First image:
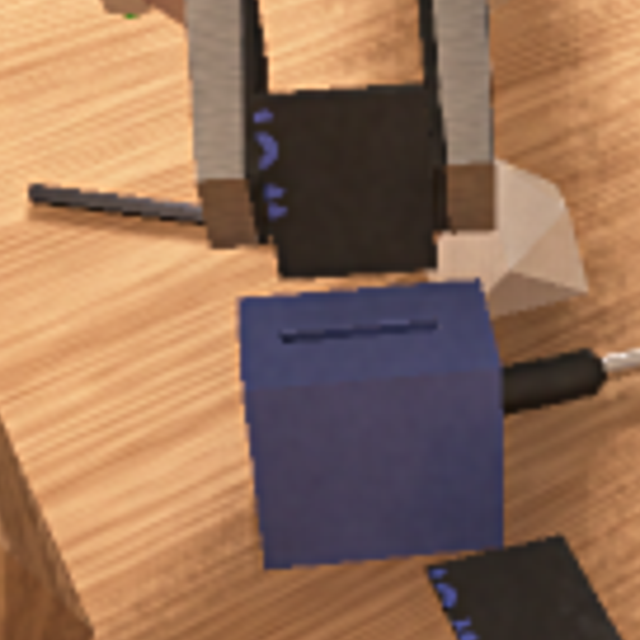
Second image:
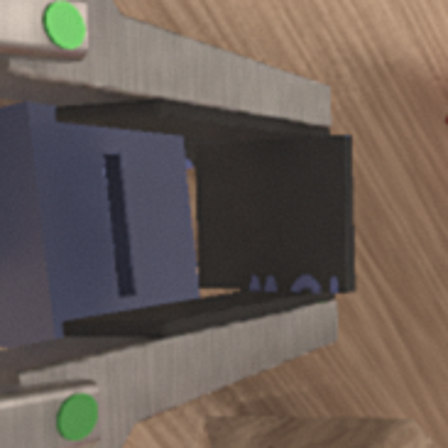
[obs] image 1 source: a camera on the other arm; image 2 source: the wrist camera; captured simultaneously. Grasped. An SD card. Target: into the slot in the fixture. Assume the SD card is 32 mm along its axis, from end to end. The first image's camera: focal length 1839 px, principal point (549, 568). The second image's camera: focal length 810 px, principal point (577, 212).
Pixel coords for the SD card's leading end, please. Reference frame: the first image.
(359, 272)
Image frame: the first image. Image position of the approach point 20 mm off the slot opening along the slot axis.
(352, 221)
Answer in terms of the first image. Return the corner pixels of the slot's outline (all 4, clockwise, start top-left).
(282, 332), (436, 319), (438, 329), (283, 342)
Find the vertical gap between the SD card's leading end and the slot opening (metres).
0.0145 m
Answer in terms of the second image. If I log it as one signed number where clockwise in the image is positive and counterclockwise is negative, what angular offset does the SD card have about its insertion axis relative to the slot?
4°
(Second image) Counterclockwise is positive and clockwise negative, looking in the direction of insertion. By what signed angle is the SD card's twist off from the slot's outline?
-4°
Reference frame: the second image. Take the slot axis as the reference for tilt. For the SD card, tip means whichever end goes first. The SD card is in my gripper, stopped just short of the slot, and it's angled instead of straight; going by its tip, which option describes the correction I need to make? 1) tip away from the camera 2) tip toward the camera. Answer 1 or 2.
1
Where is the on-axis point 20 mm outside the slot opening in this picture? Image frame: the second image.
(190, 220)
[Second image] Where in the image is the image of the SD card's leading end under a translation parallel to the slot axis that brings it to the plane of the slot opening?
(151, 220)
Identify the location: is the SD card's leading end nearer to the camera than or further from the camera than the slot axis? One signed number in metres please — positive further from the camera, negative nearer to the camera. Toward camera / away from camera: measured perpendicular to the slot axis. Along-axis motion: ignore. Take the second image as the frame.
0.0056
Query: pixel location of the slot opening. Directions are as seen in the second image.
(119, 224)
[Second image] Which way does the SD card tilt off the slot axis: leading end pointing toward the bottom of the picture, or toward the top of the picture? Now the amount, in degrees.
Up, 2 degrees
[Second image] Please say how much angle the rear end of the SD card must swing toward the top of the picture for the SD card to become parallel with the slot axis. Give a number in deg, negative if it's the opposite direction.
2
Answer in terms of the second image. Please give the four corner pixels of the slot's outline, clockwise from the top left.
(103, 153), (119, 153), (135, 294), (120, 296)
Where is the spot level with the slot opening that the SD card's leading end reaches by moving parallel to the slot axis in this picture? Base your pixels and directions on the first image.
(364, 350)
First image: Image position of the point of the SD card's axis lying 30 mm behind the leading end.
(339, 103)
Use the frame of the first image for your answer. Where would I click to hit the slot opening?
(360, 330)
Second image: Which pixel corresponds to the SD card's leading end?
(200, 216)
